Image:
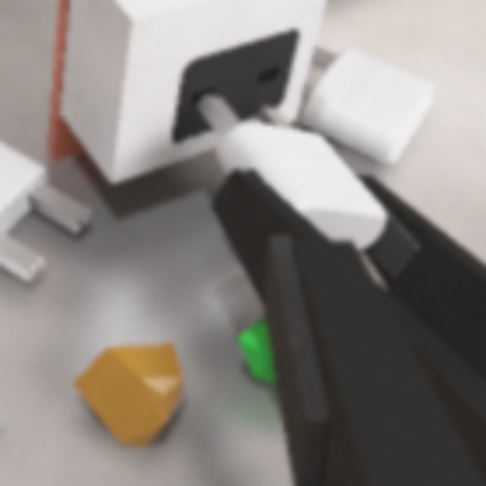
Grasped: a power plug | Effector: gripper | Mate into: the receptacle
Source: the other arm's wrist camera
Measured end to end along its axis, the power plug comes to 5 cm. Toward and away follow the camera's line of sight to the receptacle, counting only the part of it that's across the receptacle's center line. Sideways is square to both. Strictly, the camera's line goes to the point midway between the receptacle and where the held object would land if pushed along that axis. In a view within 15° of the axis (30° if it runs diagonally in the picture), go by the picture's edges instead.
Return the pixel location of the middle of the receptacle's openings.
[235, 86]

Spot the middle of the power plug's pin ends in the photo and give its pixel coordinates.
[237, 106]

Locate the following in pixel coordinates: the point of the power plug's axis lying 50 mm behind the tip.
[333, 228]

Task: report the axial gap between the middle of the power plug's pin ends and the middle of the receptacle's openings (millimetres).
2.6 mm

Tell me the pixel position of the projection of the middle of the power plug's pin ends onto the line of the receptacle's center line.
[240, 92]

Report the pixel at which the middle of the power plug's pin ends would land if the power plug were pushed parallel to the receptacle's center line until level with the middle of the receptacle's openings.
[232, 101]

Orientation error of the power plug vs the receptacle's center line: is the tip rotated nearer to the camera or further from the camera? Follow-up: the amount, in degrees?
further, 6°

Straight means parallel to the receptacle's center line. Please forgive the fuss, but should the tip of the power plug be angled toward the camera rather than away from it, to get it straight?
Yes

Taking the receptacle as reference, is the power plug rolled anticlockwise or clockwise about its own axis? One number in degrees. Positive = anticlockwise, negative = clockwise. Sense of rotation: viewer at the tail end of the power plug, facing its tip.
-26

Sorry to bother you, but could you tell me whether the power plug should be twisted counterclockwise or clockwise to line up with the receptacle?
Counterclockwise

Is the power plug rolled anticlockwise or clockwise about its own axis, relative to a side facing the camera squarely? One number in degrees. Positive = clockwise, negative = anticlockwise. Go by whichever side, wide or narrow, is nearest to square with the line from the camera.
-29

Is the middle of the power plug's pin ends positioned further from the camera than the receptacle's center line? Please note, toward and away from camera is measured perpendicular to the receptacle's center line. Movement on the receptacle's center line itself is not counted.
yes

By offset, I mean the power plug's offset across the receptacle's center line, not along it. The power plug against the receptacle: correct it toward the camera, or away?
toward the camera

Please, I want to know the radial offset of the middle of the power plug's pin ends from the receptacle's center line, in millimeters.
5.6 mm
